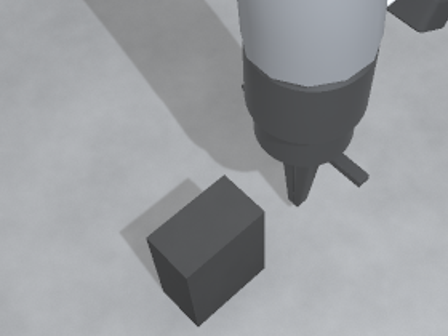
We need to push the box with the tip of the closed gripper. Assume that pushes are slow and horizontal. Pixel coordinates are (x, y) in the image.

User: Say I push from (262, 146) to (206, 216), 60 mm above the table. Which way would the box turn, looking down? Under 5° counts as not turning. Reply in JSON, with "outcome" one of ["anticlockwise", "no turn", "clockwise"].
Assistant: {"outcome": "anticlockwise"}
